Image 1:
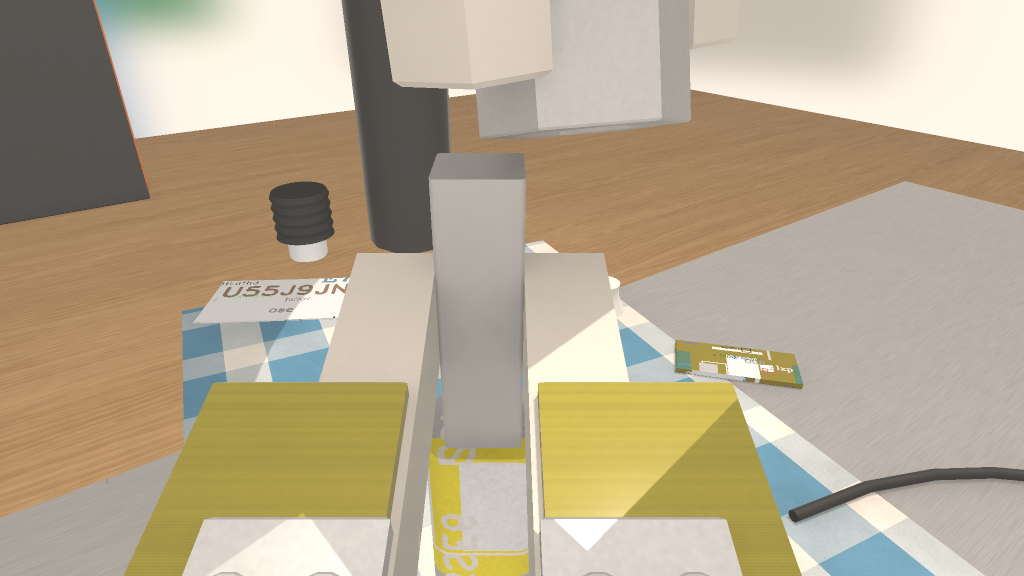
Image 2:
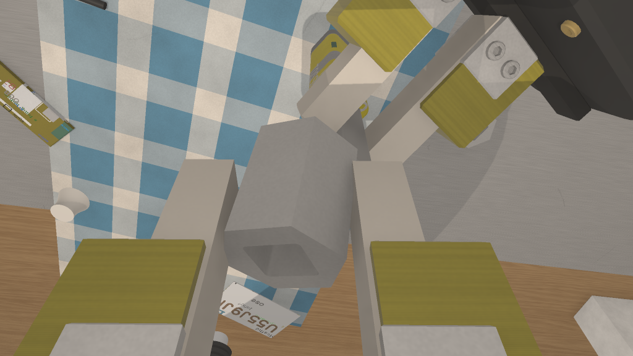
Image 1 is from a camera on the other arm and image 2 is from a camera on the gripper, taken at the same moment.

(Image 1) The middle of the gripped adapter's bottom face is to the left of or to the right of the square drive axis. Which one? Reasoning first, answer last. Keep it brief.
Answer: Leading end at (585, 130), square drive at (478, 165)
Gap along the axis ≈ 4.6 mm
Pushed straight on, it lands at (583, 163)
Its miss has a component of 104.4 px to the right
Scale that way ≈ 7.21 px/mm
Offset = 104.4 / 7.21 = 14.5 mm
Answer: Right
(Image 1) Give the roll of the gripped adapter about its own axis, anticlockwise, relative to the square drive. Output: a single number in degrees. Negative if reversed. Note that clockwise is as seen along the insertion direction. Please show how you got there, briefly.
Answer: Across its leading end, its midline runs from (505, 139) to (677, 121)
Matched to the square drive, that would run from (494, 138) to (677, 122)
So it's rolled about 29° clockwise
Answer: -29
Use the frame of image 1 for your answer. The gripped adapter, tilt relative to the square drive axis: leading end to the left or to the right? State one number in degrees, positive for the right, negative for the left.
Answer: +5
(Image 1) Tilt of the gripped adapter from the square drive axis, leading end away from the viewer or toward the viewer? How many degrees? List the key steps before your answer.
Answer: If it were straight, the gripped adapter would be seen about 77° from end-on
It's seen about 92° from end-on
Its rear end leans 92 - 77 = 15° away from the viewer, so its leading end points toward the viewer
Answer: Toward, 15°
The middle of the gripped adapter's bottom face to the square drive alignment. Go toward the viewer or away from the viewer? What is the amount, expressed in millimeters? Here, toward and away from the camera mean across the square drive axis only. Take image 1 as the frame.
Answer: Toward, 1.5 mm
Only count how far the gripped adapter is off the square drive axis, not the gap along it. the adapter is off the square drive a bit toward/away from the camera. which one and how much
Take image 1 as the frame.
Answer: away, 1.5 mm
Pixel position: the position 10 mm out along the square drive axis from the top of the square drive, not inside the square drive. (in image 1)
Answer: (477, 90)
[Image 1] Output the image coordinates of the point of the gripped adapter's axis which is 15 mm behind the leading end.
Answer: (579, 12)
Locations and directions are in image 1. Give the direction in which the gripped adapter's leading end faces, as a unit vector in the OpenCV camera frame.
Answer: [0.08, 0.97, 0.21]
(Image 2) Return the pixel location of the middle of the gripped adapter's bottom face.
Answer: (305, 155)
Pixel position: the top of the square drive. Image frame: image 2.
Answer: (344, 175)
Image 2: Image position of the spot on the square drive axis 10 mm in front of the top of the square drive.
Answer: (346, 196)
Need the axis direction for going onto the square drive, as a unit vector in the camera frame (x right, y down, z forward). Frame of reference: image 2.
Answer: [0.02, -0.57, 0.82]
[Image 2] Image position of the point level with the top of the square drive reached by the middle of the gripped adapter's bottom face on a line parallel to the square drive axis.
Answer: (305, 147)
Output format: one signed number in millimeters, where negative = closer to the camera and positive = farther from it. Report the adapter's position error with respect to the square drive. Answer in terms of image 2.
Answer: -9.8
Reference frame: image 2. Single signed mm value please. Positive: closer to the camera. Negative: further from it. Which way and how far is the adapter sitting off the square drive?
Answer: 9.8
